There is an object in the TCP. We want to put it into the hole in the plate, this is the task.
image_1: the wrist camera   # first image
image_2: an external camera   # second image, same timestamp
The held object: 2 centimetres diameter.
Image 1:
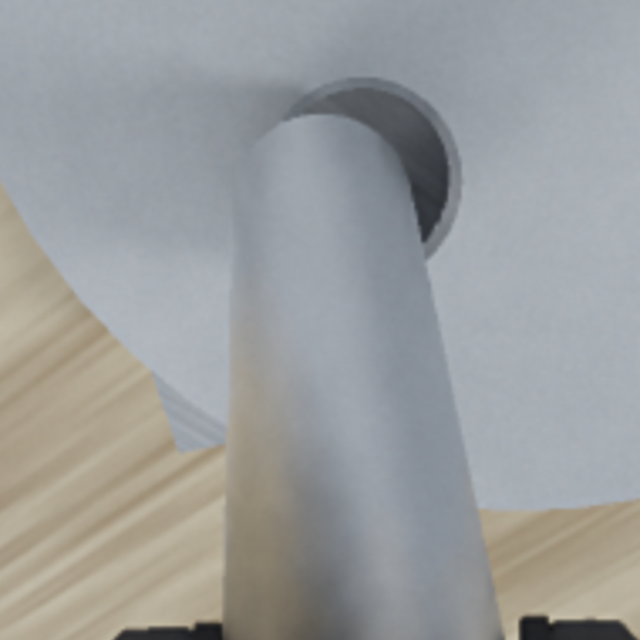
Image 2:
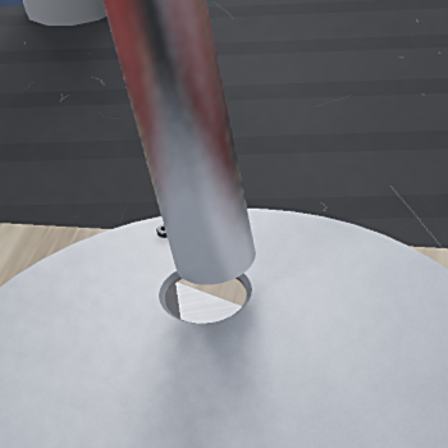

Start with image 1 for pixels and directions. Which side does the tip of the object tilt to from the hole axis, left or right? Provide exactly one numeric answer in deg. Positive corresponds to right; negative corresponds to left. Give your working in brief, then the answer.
Tip at (322, 207)
50 mm back along its center line: (344, 449)
If it were straight, that would be at (311, 395)
The difference has a component of 33.8 px right
At about 11.95 px/mm, that's 33.8 / 11.95 = 2.8 mm
Its rear end leans asin(2.8 / 50) = 3° that way, so its tip points left
So: -3
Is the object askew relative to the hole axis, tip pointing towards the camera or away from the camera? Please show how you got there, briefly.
If it were straight, the object would be seen about 17° from end-on
It's seen about 23° from end-on
Its rear end leans 23 - 17 = 6° away from the camera, so its tip points towards the camera
So: Towards
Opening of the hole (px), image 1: (362, 185)
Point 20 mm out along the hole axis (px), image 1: (363, 243)
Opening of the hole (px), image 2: (205, 291)
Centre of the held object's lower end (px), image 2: (215, 258)
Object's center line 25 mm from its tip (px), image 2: (195, 172)
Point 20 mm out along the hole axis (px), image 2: (198, 226)
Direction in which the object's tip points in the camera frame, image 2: [0.17, 0.78, 0.61]
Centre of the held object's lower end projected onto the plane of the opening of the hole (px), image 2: (217, 282)
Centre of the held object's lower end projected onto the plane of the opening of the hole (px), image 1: (323, 187)
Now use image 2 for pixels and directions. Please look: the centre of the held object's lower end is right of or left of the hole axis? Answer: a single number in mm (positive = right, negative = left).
3.3
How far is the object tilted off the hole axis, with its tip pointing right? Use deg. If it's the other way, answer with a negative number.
6
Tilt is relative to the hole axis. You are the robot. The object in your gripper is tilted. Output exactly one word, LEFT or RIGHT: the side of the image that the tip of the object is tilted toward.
RIGHT
